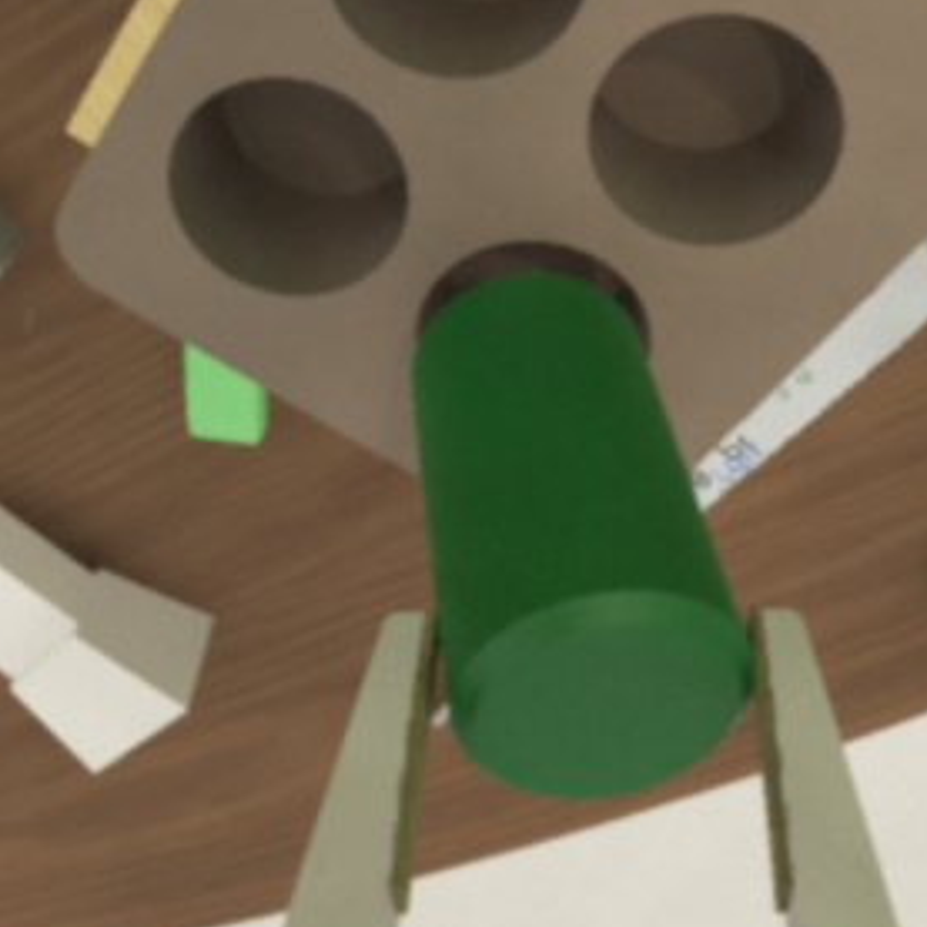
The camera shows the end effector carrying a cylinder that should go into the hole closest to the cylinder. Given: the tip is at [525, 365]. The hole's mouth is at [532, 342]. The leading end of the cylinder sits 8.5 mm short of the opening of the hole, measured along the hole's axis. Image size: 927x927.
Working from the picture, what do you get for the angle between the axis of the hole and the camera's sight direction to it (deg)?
35
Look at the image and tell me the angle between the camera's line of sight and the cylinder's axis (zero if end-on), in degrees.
35
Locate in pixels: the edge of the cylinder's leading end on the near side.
[531, 279]
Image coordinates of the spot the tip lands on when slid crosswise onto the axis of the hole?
[530, 381]
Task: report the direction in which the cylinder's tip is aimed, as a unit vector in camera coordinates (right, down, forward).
[-0.17, -0.54, 0.83]
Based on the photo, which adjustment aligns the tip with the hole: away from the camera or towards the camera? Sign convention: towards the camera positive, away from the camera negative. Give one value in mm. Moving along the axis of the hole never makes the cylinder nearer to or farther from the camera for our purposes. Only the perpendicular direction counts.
-2.4
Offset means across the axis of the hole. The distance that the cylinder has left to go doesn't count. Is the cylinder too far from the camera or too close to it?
Too close to the camera, by 2.4 mm.
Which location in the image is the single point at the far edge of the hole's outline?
[525, 434]
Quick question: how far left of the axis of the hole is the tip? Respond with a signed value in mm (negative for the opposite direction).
0.7
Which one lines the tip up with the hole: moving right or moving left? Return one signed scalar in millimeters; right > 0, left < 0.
0.7
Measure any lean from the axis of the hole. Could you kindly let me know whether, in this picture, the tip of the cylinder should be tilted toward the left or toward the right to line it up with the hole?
The tip should be tilted toward the right.
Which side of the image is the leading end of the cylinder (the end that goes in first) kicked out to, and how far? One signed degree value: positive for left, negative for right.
10°
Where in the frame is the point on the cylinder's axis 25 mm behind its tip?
[555, 492]
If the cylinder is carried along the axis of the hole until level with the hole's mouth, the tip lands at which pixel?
[528, 327]
